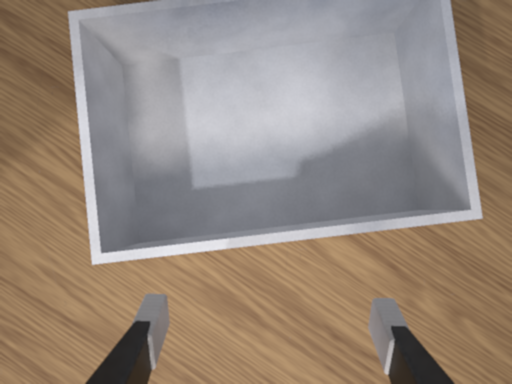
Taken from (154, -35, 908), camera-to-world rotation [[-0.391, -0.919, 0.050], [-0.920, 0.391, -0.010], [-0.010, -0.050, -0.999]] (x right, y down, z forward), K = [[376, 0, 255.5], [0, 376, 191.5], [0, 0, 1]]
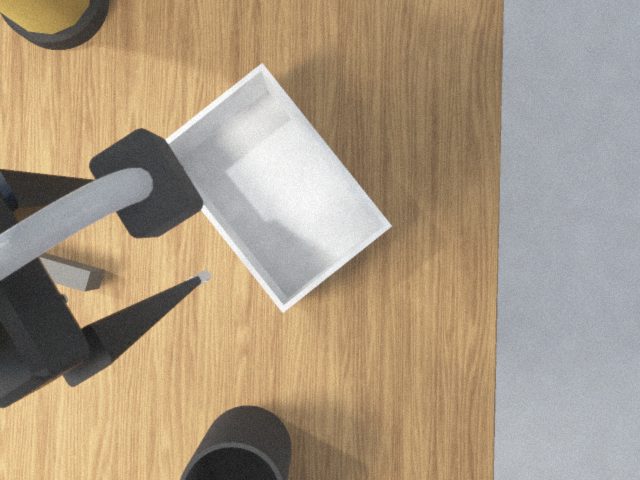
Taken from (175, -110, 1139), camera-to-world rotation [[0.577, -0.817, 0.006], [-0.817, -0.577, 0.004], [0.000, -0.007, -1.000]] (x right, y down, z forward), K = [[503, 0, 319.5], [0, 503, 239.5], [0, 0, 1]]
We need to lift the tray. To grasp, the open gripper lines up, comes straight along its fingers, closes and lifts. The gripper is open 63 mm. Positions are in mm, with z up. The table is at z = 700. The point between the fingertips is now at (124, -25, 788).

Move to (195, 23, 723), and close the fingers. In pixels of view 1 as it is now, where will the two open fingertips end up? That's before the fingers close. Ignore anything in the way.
(55, 178) and (182, 180)

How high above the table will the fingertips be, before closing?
23 mm

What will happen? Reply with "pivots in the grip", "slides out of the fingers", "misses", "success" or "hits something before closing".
success

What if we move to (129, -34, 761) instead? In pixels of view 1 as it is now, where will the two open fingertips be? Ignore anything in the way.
(199, 269) and (363, 272)

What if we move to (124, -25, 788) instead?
(168, 307) and (368, 311)

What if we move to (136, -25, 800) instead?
(141, 277) and (363, 281)

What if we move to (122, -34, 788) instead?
(196, 303) and (397, 307)

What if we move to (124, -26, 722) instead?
(201, 273) and (330, 276)

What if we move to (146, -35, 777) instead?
(176, 228) and (358, 231)

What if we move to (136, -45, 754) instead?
(222, 239) and (377, 242)
